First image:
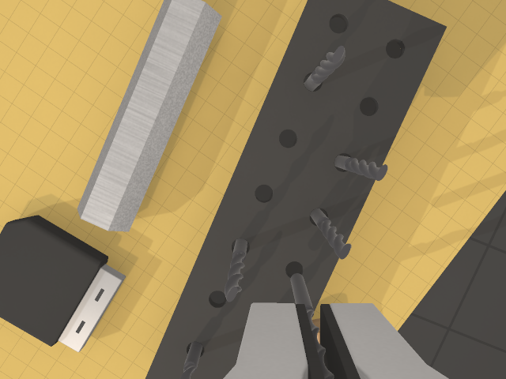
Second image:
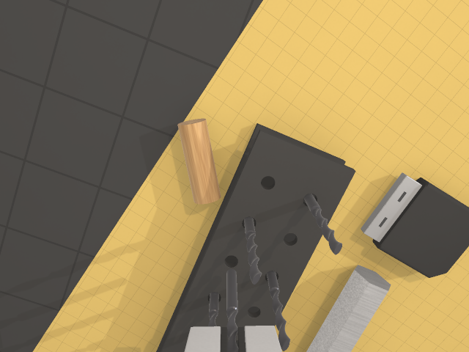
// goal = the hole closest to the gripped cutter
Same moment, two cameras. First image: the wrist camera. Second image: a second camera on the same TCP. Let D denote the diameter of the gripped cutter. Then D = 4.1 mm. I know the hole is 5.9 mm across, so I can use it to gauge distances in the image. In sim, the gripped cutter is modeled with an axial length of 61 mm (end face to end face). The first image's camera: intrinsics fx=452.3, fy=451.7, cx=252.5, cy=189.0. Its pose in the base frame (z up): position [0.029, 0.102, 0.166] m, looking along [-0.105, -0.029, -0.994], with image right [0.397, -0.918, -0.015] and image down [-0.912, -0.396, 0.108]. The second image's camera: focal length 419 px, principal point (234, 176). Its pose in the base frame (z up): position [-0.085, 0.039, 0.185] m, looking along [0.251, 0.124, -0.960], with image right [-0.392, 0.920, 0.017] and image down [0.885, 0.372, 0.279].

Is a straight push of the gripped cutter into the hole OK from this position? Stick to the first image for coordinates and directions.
Yes. It's lined up and straight, so push it straight in.
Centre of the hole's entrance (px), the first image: (294, 270)
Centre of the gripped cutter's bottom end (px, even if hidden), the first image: (297, 279)
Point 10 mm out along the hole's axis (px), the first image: (297, 279)
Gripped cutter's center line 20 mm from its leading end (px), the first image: (303, 302)
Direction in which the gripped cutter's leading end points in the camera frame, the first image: [0.01, -0.11, 0.99]
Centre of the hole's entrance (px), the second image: (231, 261)
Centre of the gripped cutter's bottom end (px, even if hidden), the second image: (231, 272)
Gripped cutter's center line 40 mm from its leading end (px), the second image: (232, 334)
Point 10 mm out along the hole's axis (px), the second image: (231, 273)
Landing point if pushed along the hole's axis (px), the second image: (231, 261)
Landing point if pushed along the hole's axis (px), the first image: (294, 270)
